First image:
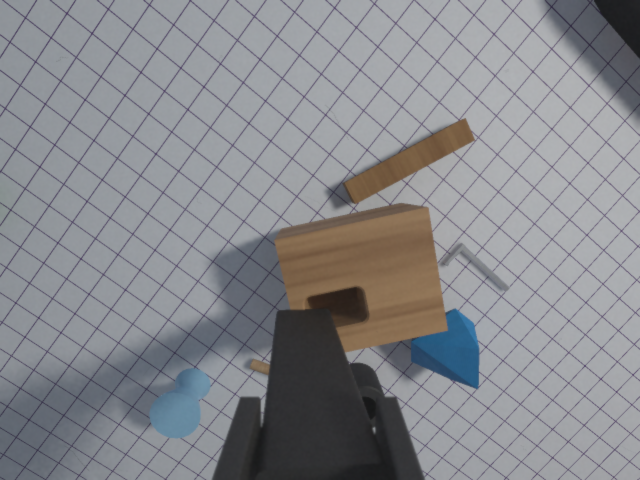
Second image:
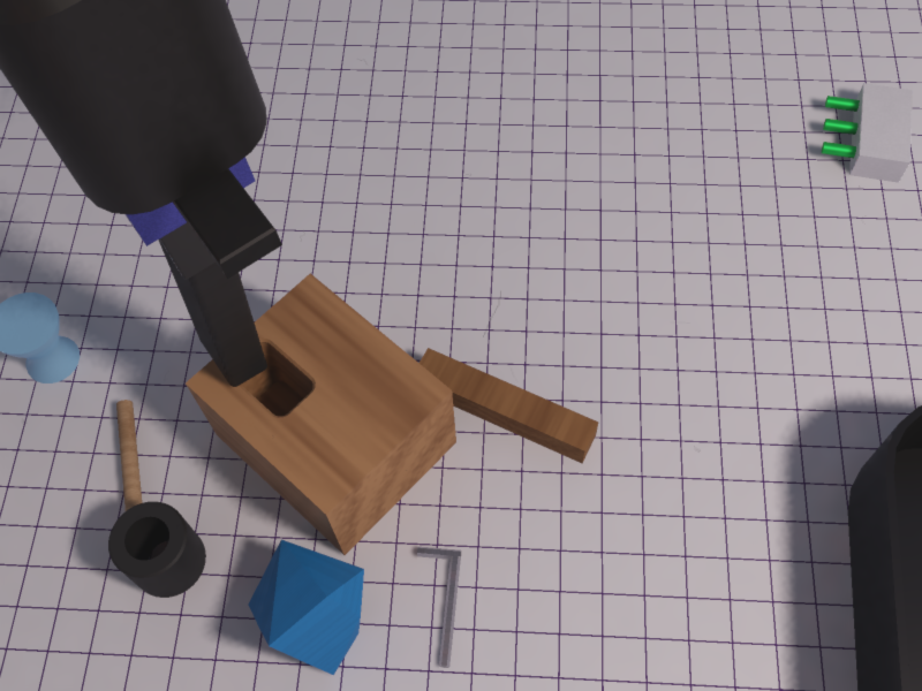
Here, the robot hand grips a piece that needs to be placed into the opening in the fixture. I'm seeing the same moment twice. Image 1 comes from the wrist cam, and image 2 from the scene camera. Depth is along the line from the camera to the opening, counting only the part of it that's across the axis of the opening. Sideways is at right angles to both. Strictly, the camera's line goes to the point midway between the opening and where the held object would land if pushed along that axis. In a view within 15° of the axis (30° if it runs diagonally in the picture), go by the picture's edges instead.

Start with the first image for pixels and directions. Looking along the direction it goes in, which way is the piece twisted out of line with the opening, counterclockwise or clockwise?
It's twisted 11.9° clockwise out of line.
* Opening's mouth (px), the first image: (336, 310)
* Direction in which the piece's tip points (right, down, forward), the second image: [-0.03, 0.46, 0.89]
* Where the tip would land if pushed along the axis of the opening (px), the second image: (234, 354)
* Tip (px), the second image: (233, 351)
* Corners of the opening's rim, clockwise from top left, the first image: (302, 298), (361, 286), (368, 321), (310, 334)
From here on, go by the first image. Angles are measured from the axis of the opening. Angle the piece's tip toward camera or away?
toward
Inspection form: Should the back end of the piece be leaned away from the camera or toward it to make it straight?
The back end should be leaned 2.2° away from the camera.
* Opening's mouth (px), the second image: (271, 377)
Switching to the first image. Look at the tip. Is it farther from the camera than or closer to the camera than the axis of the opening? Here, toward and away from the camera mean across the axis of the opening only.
Farther
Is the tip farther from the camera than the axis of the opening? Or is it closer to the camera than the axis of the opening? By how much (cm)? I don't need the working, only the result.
Farther, 0.39 cm
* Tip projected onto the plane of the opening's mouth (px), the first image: (303, 322)
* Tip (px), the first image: (303, 324)
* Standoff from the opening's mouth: 0.22 cm
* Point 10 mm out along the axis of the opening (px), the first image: (338, 318)
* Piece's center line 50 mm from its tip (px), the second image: (204, 272)
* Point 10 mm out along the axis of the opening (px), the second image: (265, 363)
